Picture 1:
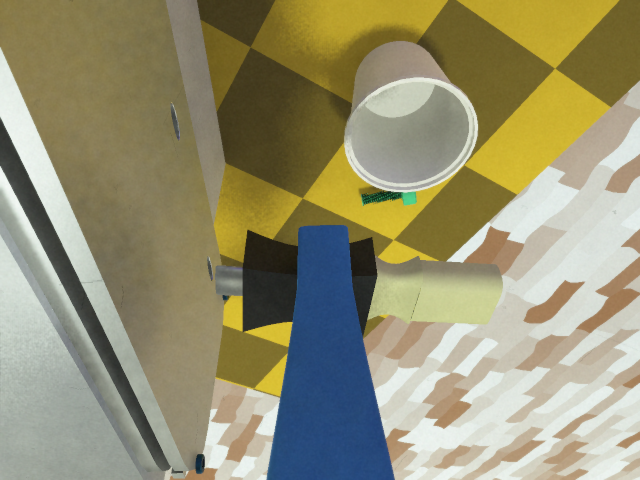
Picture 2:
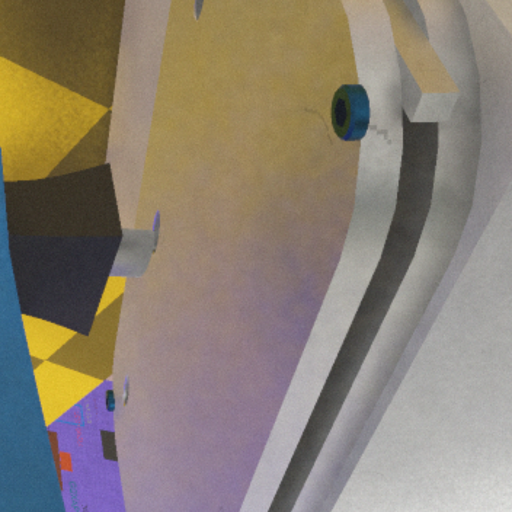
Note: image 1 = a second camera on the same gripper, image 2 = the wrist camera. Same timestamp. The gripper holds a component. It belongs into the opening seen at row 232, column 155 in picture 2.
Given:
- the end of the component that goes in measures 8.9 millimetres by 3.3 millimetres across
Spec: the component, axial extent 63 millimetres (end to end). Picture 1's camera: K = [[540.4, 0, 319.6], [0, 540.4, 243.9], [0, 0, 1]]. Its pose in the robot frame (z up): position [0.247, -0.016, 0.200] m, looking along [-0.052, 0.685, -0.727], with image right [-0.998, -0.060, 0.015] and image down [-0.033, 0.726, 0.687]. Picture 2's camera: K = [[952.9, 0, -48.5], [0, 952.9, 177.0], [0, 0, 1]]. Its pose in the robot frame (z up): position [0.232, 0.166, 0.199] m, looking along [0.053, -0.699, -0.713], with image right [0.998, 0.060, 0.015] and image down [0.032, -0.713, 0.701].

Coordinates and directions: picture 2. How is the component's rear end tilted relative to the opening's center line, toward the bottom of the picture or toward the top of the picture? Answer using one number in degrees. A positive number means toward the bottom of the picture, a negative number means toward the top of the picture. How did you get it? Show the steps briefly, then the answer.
Tip at (146, 254)
10 mm back along its center line: (70, 250)
If it were straight, that would be at (69, 256)
The difference has a component of 6.2 px toward the top of the picture
At about 7.75 px/mm, that's 6.2 / 7.75 = 0.8 mm
Its rear end leans asin(0.8 / 10) = 5° that way, so its tip points toward the bottom of the picture
So: -5
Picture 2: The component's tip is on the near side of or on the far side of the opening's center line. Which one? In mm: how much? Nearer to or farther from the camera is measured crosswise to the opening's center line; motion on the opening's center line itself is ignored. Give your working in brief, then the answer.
Picture 2: tip at (146, 254), opening at (155, 232)
Picture 1: tip at (216, 280), opening at (175, 122)
Let g be the gap along the axis, d the offset away from picture 2's camera, and s the offset downward in picture 2
s ≈ 3.2 mm
In picture 2 it looks 1.2 mm out along the axis: 0.98 g + 0.2 d = 1.2
In picture 1 it looks 34.7 mm across the axis (down is positive): -0.98 d - 0.19 s = 34.7
Solving: g = 8.6 mm, d = -36.0 mm
So: 36.0 mm to the near side
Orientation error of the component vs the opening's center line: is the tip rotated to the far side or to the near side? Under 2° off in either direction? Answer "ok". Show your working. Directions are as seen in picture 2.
Tip at (146, 254)
10 mm back along its center line: (70, 250)
If it were straight, that would be at (69, 256)
The difference has a component of 0.8 px to the near side
At about 0.89 px/mm, that's 0.8 / 0.89 = 0.9 mm
Its rear end leans asin(0.9 / 10) = 5° that way, so its tip points to the far side
So: far side
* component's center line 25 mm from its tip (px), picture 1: (327, 286)
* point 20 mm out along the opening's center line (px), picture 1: (263, 119)
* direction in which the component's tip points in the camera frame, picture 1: [-1.00, -0.06, -0.08]
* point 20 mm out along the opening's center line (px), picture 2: (36, 235)
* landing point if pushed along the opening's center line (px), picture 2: (213, 252)
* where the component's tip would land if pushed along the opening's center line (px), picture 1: (177, 281)
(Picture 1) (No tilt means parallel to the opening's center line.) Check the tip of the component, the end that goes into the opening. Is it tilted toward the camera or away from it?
Toward the camera
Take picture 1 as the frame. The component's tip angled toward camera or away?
toward
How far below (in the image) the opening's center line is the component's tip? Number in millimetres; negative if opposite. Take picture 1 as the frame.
35.8
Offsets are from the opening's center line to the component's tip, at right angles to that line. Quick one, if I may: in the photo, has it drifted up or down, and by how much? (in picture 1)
Down, 35.8 mm
